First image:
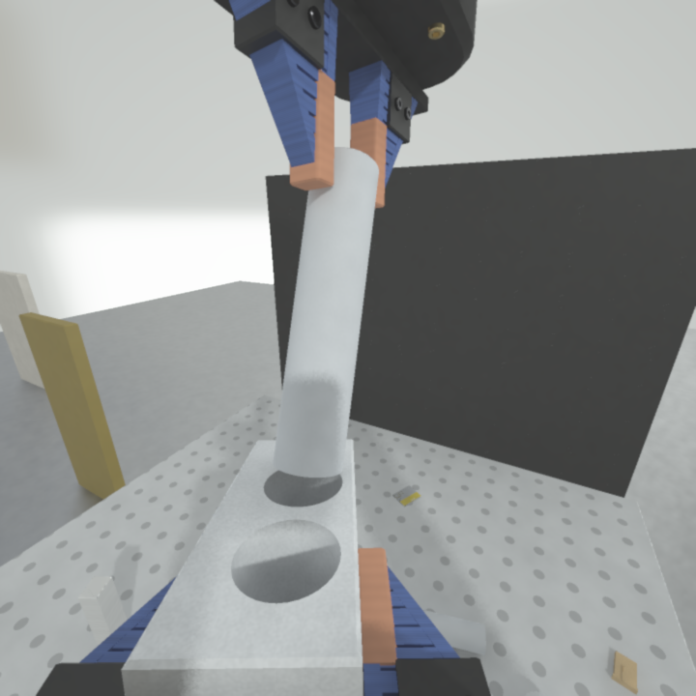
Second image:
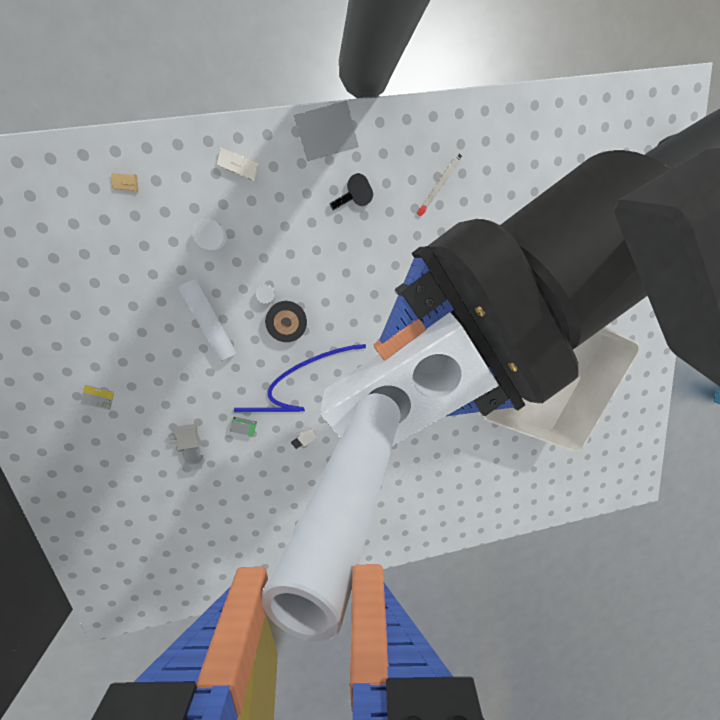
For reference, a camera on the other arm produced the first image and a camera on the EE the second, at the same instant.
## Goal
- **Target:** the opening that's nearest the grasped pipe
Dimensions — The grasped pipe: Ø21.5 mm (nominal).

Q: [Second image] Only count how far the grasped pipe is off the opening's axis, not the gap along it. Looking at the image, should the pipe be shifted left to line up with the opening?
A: No
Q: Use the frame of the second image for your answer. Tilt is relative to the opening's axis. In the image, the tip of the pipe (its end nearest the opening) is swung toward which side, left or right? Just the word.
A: right
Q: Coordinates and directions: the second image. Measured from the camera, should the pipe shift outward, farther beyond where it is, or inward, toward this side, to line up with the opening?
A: Inward
